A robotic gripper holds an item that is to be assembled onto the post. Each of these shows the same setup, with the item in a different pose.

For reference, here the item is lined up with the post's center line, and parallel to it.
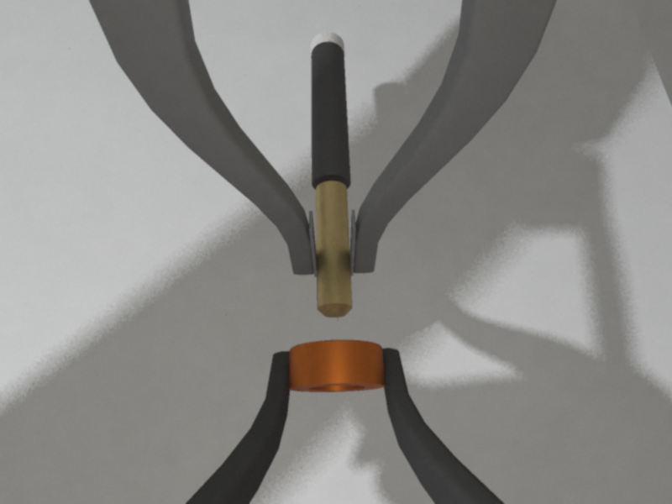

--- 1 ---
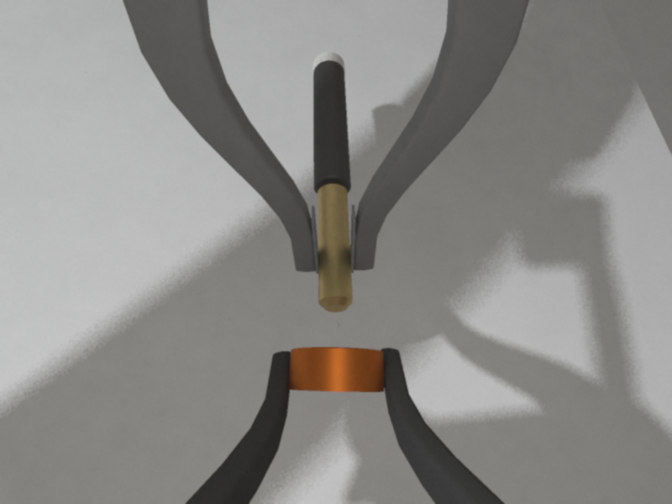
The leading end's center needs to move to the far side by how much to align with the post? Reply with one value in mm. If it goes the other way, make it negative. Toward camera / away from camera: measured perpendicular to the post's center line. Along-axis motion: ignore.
1.8
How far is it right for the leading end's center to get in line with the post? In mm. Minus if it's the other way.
0.1
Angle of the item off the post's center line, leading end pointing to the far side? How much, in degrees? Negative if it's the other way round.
-10
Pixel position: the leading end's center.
(336, 350)
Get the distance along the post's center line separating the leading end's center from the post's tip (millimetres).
13.6 mm

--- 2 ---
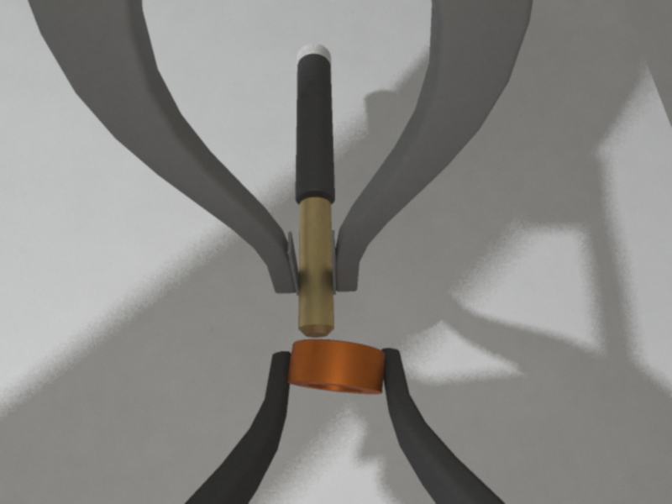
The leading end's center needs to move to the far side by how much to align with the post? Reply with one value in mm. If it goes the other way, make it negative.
0.6
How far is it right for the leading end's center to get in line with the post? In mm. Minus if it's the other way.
-6.4
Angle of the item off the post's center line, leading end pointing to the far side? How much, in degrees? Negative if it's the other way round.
-1
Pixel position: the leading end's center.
(338, 348)
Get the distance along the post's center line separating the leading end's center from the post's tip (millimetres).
4.3 mm
